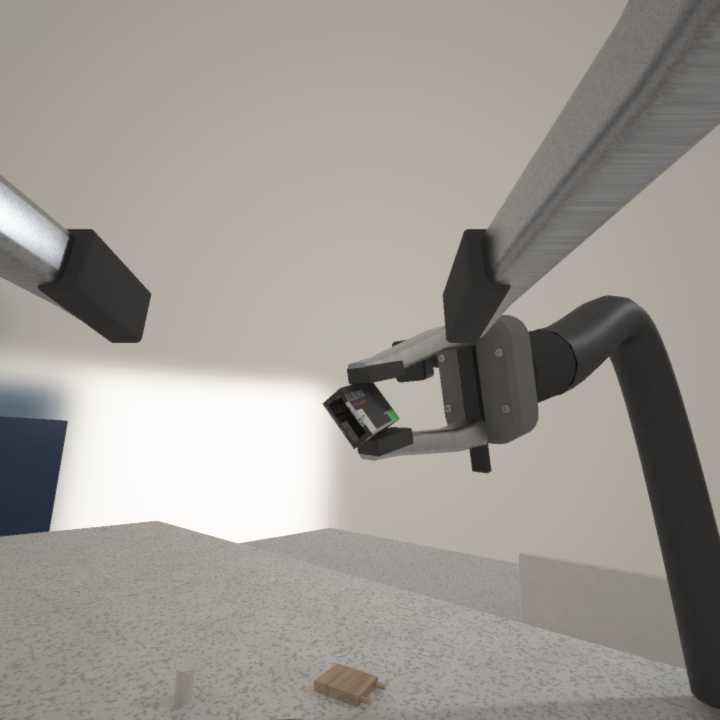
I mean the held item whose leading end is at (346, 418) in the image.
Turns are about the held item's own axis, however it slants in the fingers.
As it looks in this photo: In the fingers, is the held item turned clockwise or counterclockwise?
counterclockwise

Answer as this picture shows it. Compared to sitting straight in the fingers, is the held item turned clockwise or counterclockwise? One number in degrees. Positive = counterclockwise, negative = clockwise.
+32

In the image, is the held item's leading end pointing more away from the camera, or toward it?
toward
